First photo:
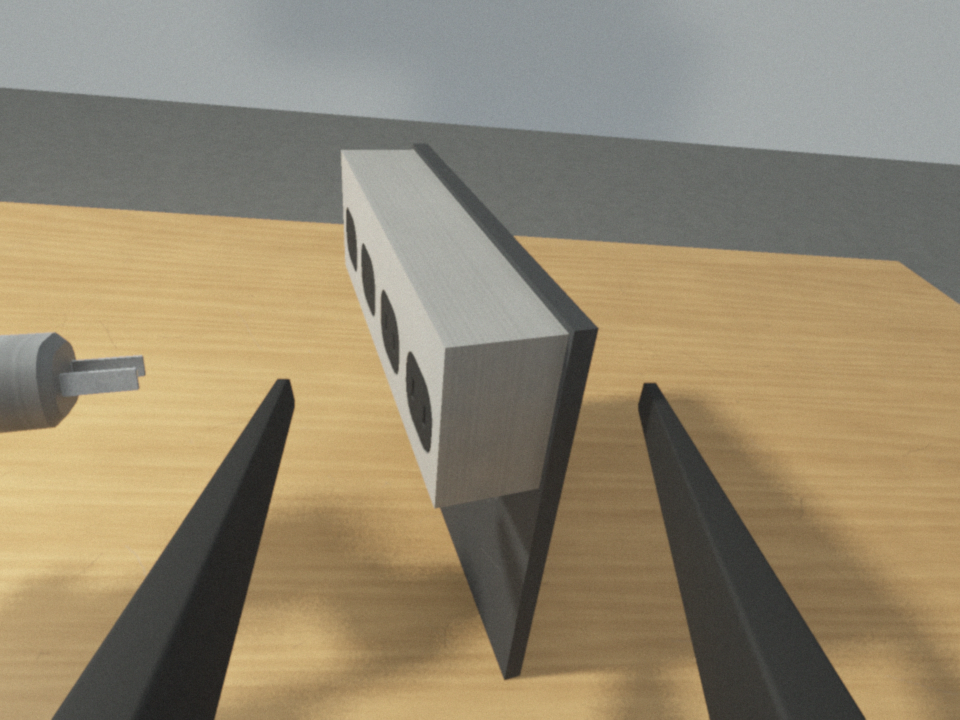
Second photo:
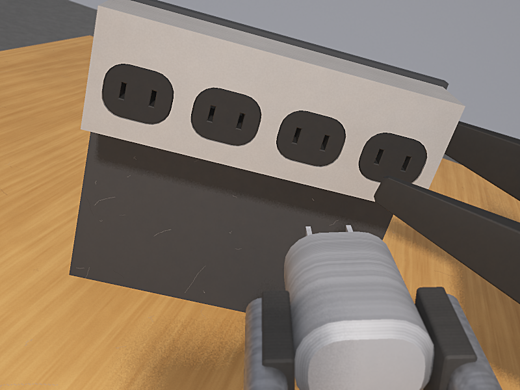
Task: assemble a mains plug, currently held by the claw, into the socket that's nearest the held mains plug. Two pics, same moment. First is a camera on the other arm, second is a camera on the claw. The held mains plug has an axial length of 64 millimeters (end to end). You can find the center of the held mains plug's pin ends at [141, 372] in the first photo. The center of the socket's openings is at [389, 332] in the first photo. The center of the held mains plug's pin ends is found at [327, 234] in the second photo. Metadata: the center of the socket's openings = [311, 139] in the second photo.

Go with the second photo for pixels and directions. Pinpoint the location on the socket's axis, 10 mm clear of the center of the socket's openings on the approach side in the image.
[313, 147]
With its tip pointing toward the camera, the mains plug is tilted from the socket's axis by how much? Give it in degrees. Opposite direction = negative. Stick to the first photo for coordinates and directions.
-1
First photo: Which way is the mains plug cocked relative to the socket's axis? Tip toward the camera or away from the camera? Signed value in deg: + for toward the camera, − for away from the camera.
-1
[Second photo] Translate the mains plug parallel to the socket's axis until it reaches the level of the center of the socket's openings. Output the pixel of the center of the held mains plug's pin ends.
[307, 150]
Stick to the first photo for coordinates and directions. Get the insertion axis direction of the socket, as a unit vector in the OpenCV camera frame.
[0.94, -0.11, 0.32]
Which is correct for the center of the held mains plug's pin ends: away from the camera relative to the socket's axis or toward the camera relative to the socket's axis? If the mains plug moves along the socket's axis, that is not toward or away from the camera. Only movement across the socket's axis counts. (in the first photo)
Away
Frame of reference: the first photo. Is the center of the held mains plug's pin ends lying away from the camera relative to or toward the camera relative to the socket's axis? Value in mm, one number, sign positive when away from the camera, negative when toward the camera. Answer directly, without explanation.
2.6
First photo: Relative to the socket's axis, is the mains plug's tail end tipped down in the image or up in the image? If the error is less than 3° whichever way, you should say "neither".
neither
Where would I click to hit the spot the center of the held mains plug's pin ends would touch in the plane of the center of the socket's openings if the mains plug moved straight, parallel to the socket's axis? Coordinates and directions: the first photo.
[389, 345]
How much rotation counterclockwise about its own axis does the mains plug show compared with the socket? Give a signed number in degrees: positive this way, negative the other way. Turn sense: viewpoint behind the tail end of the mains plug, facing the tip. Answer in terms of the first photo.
17
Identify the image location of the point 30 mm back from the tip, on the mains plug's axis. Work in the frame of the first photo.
[19, 381]
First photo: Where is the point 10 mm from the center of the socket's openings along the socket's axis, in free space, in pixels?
[358, 335]
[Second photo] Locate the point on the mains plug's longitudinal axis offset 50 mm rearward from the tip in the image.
[355, 332]
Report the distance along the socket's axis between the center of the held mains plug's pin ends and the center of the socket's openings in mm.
73.4 mm
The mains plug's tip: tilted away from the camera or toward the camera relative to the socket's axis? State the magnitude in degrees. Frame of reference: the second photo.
Away, 2°
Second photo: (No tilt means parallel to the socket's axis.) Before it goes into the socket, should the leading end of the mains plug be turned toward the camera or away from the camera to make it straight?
toward
